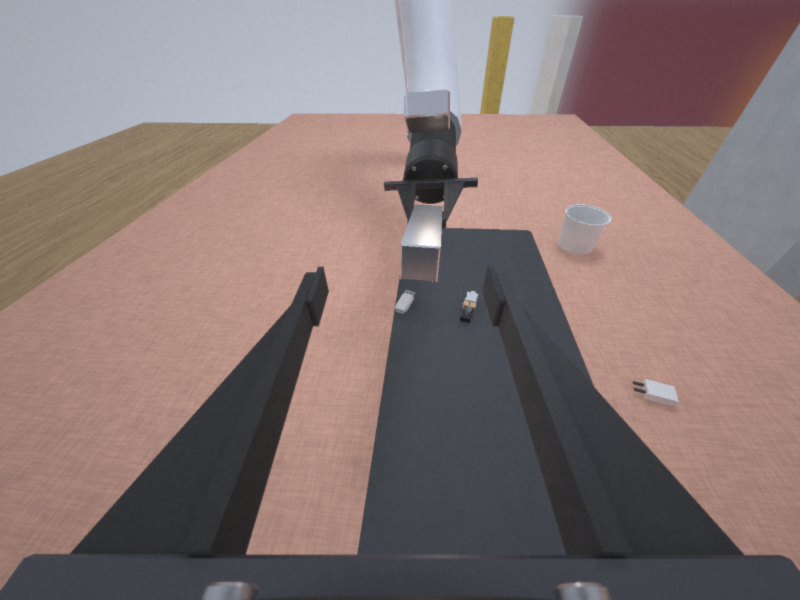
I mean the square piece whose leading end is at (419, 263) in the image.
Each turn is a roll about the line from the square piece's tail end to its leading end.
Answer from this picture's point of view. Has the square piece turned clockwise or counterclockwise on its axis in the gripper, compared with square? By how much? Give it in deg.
clockwise, 6°

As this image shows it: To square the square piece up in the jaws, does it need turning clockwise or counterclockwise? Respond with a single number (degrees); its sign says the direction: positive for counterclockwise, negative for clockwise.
6

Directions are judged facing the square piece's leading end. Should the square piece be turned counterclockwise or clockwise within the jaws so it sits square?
counterclockwise
